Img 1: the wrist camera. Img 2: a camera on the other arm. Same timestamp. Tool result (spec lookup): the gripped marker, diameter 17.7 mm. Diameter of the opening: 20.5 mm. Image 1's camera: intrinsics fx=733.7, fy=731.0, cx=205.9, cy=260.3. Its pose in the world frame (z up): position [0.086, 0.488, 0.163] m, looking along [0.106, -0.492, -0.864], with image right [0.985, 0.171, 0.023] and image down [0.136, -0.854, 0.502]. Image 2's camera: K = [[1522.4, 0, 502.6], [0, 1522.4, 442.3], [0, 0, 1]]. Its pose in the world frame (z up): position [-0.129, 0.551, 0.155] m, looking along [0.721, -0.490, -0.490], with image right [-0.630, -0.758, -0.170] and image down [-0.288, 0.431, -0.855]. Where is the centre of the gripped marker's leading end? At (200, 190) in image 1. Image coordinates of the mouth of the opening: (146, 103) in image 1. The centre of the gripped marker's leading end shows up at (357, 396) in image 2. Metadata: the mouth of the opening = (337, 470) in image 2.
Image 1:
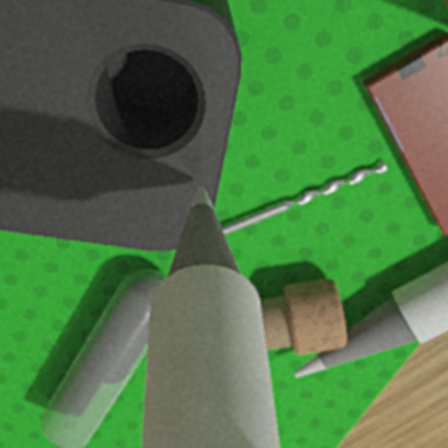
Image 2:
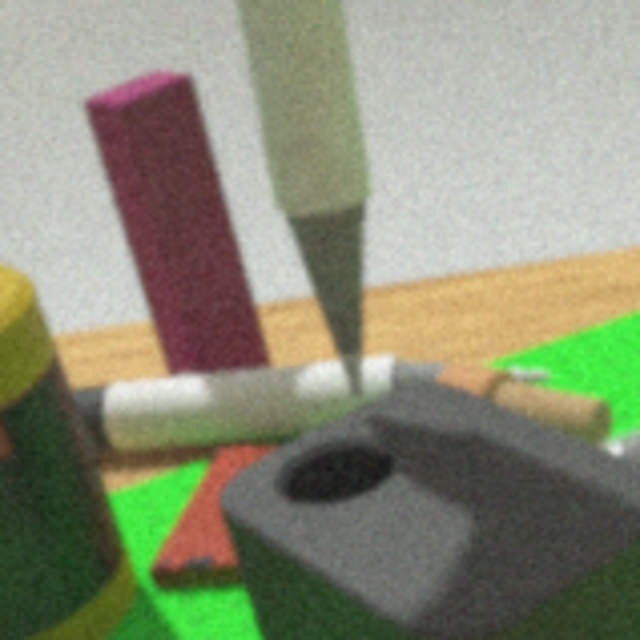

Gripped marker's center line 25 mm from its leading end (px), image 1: (203, 260)
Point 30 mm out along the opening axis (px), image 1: (137, 162)
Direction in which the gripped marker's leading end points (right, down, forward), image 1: [-0.02, -0.57, 0.82]
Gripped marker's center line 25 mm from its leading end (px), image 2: (336, 271)
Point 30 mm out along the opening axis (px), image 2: (298, 320)
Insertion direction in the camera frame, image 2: [0.17, 0.86, 0.49]
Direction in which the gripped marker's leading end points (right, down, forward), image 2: [0.12, 0.89, 0.44]
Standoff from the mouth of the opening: 4.0 mm
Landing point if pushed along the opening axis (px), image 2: (362, 414)
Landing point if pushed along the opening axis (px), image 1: (200, 182)
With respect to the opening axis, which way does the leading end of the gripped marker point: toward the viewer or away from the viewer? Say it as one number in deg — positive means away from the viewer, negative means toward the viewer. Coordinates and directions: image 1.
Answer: -4.8
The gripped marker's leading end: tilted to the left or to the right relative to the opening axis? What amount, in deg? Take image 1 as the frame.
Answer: 0.3° left
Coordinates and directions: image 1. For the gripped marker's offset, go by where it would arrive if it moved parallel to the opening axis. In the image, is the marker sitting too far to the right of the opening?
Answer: Yes
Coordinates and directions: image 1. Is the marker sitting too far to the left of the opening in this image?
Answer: No
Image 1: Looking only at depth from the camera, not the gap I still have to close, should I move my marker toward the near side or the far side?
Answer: Toward the near side.
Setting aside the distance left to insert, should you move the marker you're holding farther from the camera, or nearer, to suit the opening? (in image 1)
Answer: Nearer
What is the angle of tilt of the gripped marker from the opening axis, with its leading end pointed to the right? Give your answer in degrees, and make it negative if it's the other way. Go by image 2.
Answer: -3.8
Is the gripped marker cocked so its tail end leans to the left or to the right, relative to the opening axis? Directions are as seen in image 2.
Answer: Right
